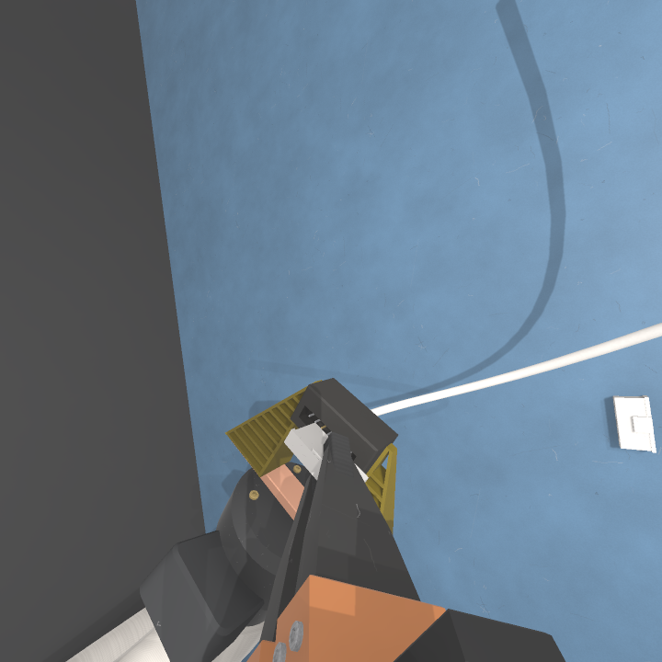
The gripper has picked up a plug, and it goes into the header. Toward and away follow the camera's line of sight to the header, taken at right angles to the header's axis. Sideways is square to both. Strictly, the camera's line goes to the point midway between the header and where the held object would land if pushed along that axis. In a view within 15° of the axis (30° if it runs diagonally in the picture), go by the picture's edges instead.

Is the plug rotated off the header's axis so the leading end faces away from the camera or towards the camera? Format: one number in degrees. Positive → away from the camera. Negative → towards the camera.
2

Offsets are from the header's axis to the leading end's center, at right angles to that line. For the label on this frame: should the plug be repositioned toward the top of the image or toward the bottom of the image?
Top

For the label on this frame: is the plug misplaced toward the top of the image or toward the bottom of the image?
Bottom

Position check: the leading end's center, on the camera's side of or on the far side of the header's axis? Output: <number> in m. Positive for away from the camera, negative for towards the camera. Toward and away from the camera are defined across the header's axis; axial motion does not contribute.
-0.004

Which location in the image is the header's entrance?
(325, 435)

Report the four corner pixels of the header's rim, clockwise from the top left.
(304, 405), (356, 456), (348, 468), (298, 416)

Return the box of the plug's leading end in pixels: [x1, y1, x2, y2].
[308, 422, 369, 488]

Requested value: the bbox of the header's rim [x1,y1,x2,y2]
[298, 405, 356, 468]

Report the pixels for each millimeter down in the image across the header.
2.3

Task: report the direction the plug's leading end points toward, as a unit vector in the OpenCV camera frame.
[0.55, 0.02, 0.84]

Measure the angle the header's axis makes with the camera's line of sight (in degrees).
40 degrees

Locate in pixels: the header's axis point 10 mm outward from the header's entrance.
(312, 442)

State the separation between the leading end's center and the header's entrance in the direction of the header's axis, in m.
0.003 m

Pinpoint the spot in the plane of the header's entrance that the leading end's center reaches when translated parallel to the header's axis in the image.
(340, 451)

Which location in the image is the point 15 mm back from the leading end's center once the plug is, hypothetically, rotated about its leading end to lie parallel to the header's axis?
(316, 467)

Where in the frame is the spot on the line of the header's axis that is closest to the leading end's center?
(321, 437)
